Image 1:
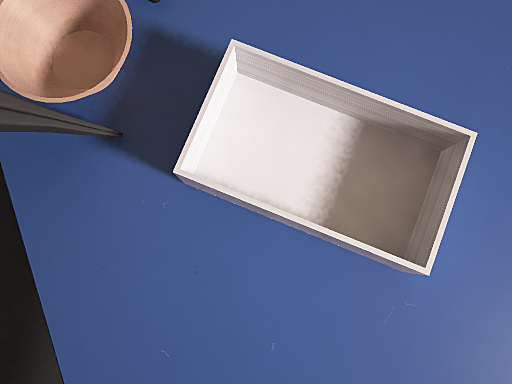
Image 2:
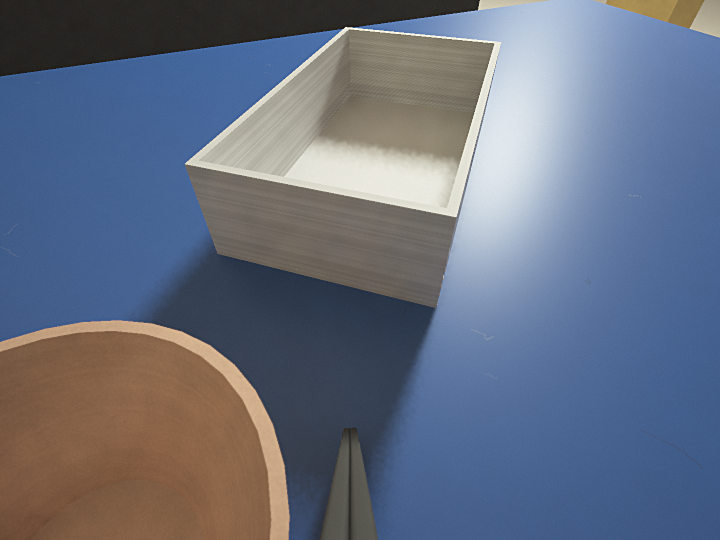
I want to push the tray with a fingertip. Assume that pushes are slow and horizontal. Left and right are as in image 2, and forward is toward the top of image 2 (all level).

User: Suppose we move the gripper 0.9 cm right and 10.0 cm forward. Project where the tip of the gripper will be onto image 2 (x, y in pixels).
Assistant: (370, 233)

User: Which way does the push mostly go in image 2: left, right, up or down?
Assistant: up

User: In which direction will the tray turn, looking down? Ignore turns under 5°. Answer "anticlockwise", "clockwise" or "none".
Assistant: none

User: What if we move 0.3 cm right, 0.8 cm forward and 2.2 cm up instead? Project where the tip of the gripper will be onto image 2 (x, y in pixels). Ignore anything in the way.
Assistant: (358, 377)
